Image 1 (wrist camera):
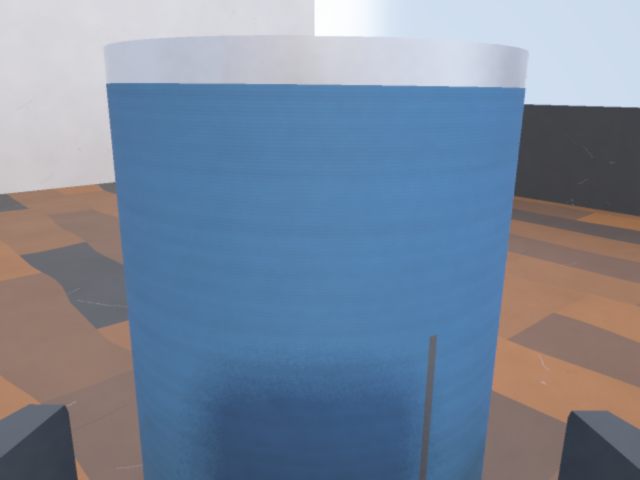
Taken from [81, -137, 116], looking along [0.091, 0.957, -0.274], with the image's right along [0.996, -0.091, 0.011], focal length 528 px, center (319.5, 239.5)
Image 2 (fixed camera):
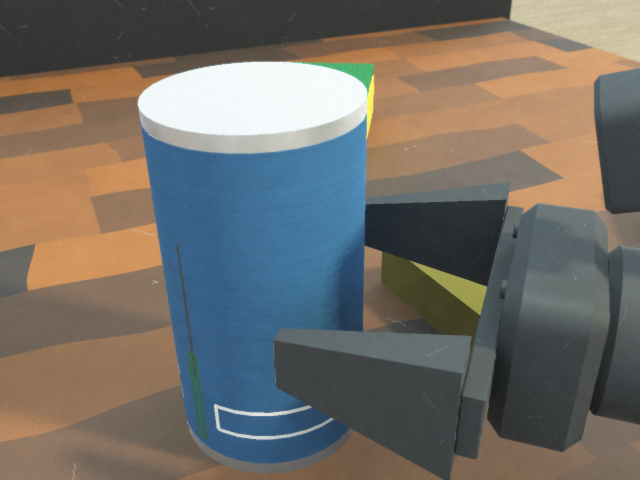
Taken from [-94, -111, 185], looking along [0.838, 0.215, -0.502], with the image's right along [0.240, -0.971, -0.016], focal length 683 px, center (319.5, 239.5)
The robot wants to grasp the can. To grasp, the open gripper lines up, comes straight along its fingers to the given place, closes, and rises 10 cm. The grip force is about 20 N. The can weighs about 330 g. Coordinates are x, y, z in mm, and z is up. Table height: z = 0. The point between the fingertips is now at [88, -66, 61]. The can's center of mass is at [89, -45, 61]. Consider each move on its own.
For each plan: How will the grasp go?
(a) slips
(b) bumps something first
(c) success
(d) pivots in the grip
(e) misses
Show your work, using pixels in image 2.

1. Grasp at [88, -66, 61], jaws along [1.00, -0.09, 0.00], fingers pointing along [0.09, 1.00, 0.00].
Open fingertips: [279, 351] and [358, 224]
Their height above the table: 61 mm
Way in: clear.
The fingers overlap it by 12 mm from their tips.
They meet a corner or a slope.
That's too steep for friction to hold.
Answer: a

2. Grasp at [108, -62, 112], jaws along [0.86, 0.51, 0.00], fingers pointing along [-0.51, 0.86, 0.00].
Open fingertips: [295, 73] and [368, 152]
Their height above the table: 112 mm
Way in: clear.
The fingers overlap it by 9 mm from their tips.
They meet a corner or a slope.
That's too steep for friction to hold.
Answer: a
